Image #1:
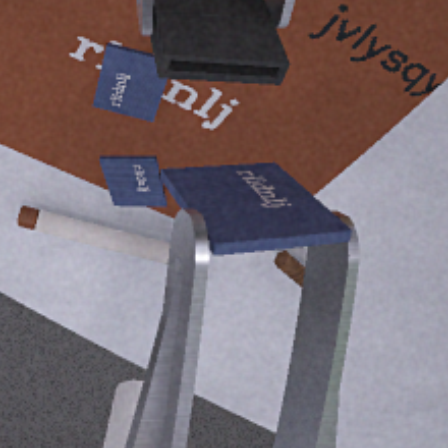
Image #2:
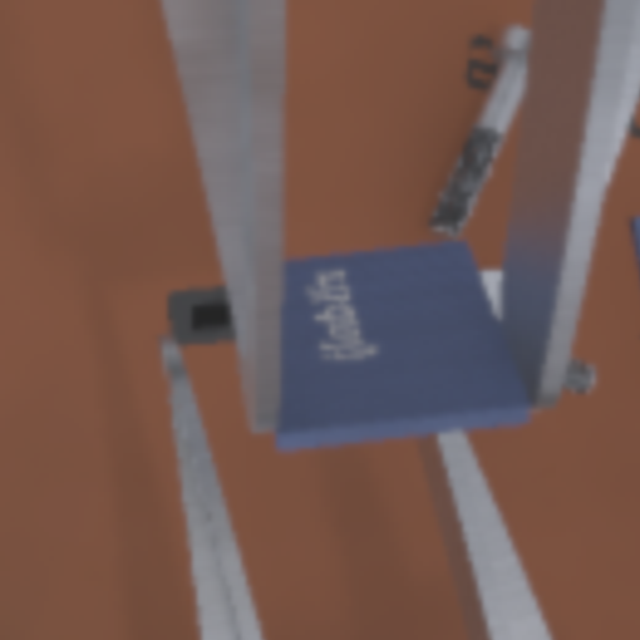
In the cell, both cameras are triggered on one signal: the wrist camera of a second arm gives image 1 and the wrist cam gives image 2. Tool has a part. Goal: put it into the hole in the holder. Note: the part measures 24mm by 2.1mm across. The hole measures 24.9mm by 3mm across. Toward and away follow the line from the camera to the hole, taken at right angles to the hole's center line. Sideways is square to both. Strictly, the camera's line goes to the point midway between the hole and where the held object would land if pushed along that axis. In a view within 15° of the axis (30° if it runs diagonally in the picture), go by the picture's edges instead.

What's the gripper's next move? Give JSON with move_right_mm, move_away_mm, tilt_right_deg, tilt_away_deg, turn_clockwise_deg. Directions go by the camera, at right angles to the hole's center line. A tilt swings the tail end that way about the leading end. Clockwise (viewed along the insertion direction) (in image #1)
{"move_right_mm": 6.4, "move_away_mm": -2.3, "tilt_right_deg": -15, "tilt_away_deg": 28, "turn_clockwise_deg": 3}
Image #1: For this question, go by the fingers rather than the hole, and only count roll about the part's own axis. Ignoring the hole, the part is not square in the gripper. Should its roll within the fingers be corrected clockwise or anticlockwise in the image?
Clockwise
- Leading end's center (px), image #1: (218, 170)
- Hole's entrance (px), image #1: (225, 70)
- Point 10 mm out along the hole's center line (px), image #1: (235, 104)
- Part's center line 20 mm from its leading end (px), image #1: (257, 212)
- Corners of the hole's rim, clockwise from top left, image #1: (171, 62), (279, 69), (275, 78), (168, 72)
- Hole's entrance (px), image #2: (293, 308)
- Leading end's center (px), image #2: (358, 259)
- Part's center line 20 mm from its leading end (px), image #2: (385, 358)
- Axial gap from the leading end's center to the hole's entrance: 23 mm
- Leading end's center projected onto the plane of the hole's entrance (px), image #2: (328, 266)
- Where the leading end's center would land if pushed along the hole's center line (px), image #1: (198, 85)
